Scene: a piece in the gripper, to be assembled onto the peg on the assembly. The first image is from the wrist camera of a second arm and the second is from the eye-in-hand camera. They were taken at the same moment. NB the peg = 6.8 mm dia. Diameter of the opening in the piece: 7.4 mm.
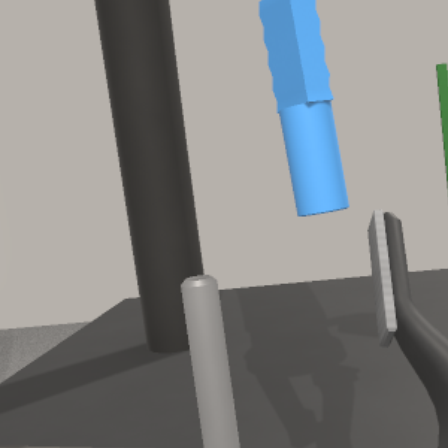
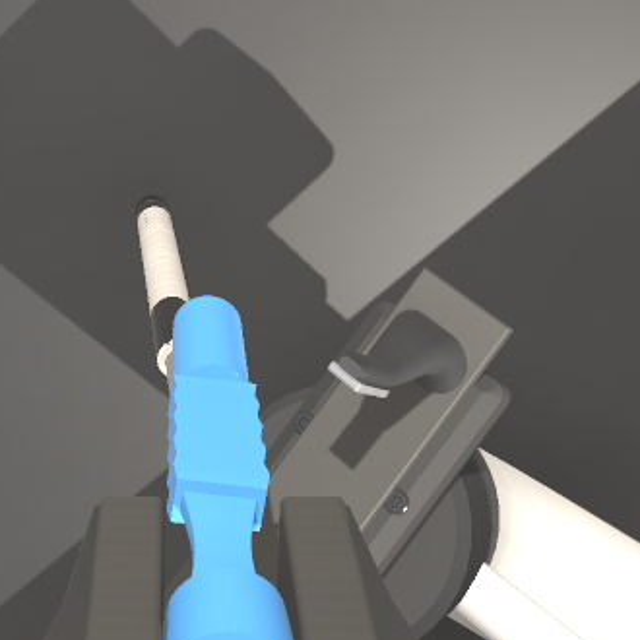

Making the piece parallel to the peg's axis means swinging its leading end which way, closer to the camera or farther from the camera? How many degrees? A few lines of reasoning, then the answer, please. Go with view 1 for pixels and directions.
If it were straight, the piece would be seen about 84° from end-on
It's seen about 88° from end-on
Its rear end leans 88 - 84 = 4° farther from the camera, so its leading end points closer to the camera
So: 4° farther
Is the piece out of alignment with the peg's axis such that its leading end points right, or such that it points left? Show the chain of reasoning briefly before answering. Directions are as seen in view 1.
Leading end at (323, 212)
30 mm back along its center line: (299, 74)
If it were straight, that would be at (307, 72)
The difference has a component of 7.6 px left
At about 4.69 px/mm, that's 7.6 / 4.69 = 1.6 mm
Its rear end leans asin(1.6 / 30) = 3° that way, so its leading end points right
So: Right
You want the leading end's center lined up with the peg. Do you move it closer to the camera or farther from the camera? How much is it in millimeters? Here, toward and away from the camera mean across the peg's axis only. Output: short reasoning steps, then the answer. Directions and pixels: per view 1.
View 1: leading end at (323, 212), peg at (198, 277)
View 2: leading end at (207, 326), peg at (201, 478)
Let g be the gap along the axis, d the offset away from view 1's camera, and s the offset to the right in view 1
s ≈ 26.6 mm
In view 1 it looks 10.2 mm out along the axis: 0.98 g + 0.17 d - 0.02 s = 10.2
In view 2 it looks -23.5 mm out along the axis: 0.58 g - 0.61 d - 0.54 s = -23.5
Solving: g = 7.2 mm, d = 21.8 mm
So: 21.8 mm closer
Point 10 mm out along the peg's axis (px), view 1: (190, 225)
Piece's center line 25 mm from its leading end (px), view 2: (212, 406)
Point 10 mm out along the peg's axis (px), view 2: (208, 513)
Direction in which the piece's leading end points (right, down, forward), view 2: [0.00, -0.29, 0.96]
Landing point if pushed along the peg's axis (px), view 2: (202, 307)
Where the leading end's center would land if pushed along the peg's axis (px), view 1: (327, 243)
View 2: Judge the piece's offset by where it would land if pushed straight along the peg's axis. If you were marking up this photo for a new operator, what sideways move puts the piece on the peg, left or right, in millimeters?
Left, 6.4 mm
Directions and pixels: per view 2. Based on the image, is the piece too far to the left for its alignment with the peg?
No
